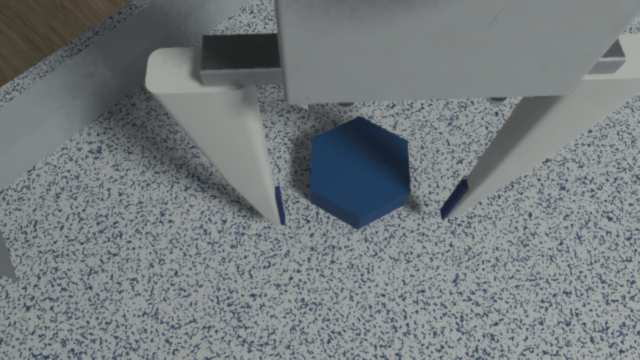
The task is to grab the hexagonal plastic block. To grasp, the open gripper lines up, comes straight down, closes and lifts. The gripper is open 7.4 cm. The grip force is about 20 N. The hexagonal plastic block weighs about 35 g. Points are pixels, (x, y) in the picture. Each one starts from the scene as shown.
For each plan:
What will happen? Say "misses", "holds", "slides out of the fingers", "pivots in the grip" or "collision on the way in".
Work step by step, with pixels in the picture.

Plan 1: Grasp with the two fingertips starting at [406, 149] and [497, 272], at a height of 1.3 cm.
Way in: a finger hits the hexagonal plastic block at [405, 145].
Answer: collision on the way in

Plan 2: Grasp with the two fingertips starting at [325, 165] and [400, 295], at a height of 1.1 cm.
Way in: a finger hits the hexagonal plastic block at [320, 158].
Answer: collision on the way in

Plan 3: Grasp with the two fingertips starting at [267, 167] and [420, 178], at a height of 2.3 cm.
Way in: clear.
Between the pads: nothing. They close 0.4 cm short of it.
Answer: misses

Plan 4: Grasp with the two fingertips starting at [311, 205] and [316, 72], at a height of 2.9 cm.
Way in: clear.
Between the pads: nothing. They close 1.0 cm short of it.
Answer: misses
